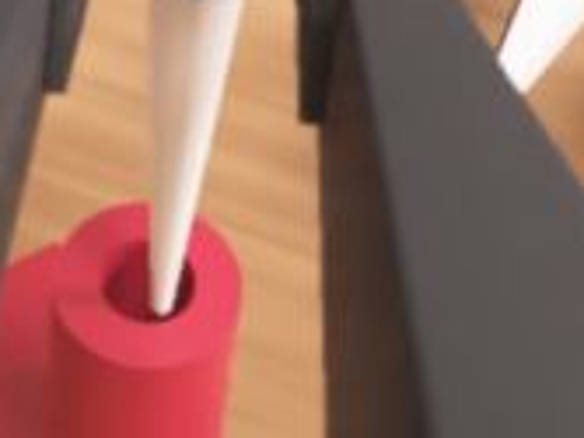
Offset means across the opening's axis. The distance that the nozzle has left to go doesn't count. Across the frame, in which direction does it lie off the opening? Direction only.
right
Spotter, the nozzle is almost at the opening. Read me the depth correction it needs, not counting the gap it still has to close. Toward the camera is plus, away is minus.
-3.0 mm
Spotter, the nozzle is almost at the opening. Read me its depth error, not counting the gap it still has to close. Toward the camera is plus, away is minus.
+3.0 mm
